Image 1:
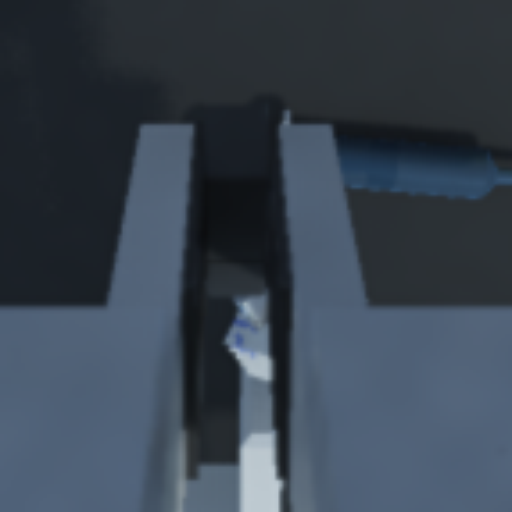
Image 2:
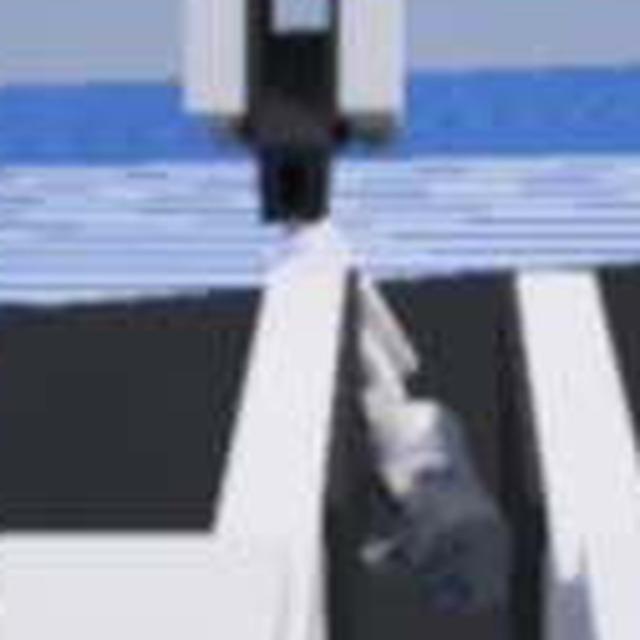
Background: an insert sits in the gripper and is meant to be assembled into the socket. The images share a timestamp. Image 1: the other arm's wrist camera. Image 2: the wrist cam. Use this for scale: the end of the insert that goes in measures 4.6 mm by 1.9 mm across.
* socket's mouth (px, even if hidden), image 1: [235, 262]
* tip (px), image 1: [245, 289]
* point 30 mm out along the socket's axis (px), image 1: [235, 358]
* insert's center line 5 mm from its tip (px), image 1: [256, 305]
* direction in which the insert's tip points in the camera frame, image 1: [-0.30, -0.50, -0.81]
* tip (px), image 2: [300, 239]
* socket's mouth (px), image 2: [291, 184]
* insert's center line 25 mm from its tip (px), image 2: [372, 375]
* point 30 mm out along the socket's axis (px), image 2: [271, 349]
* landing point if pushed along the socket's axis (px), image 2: [305, 193]
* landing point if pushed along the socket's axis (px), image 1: [246, 256]
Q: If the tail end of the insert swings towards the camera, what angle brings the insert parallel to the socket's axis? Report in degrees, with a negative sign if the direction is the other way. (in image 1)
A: 0
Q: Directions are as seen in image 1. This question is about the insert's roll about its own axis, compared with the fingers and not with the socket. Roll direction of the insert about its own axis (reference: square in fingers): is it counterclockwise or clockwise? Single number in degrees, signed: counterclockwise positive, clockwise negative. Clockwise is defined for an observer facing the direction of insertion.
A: 25
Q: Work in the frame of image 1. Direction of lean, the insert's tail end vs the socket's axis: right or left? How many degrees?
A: 17° right
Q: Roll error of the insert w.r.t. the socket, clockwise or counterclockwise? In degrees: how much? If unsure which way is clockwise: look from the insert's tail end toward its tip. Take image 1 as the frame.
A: 25° counterclockwise
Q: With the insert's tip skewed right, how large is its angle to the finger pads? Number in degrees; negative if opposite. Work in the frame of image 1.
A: -17
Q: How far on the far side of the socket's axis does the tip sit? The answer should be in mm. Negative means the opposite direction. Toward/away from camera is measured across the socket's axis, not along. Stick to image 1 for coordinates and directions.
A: 1
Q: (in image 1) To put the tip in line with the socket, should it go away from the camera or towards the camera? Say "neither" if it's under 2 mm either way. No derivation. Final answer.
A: neither
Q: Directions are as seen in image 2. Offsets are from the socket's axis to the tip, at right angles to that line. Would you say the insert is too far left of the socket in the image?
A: No
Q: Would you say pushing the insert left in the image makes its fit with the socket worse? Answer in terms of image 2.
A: No
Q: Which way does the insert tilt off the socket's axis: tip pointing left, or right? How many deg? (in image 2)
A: 17° left
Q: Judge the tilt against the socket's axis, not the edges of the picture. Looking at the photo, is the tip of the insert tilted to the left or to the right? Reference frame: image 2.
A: To the left.
